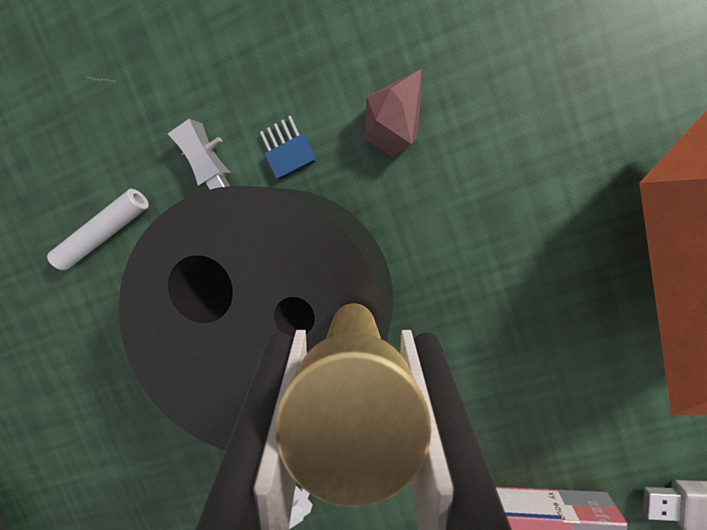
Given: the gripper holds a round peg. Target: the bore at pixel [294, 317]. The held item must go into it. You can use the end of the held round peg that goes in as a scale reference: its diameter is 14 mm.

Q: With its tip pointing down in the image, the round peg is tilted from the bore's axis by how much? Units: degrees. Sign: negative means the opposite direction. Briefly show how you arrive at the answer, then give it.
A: Tip at (353, 324)
50 mm back along its center line: (353, 365)
If it were straight, that would be at (316, 400)
The difference has a component of 35.2 px up in the image
At about 4.63 px/mm, that's 35.2 / 4.63 = 7.6 mm
Its tail end leans asin(7.6 / 50) = 9° that way, so its tip points down in the image
Final answer: 9
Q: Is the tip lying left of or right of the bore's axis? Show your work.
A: Tip at (353, 324), bore at (294, 317)
Gap along the axis ≈ 4.7 mm
Pushed straight in, it lands at (355, 320)
Its miss has a component of 61.3 px right
Scale that way ≈ 2.87 px/mm
Offset = 61.3 / 2.87 = 21.4 mm
Final answer: right
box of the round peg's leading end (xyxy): [332, 303, 374, 346]
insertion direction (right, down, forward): [0.15, -0.16, 0.98]
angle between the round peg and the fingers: 20°
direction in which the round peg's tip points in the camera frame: [0.00, -0.01, 1.00]
